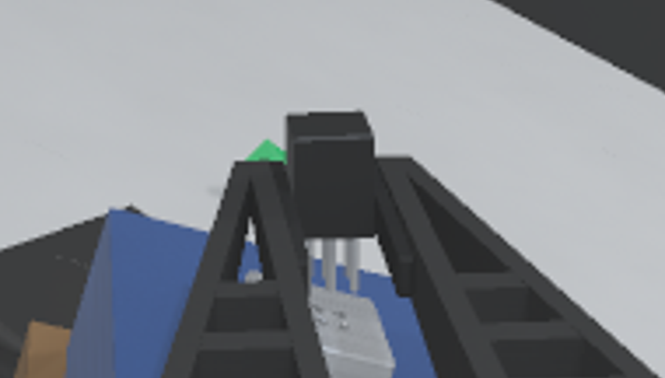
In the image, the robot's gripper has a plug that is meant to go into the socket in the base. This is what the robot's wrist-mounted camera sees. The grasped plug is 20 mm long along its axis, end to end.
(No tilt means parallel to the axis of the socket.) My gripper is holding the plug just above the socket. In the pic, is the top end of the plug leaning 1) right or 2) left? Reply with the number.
2
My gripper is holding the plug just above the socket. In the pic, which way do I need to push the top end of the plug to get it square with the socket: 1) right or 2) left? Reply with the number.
1
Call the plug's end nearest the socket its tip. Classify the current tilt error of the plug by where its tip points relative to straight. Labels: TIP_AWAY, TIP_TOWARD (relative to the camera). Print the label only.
TIP_AWAY
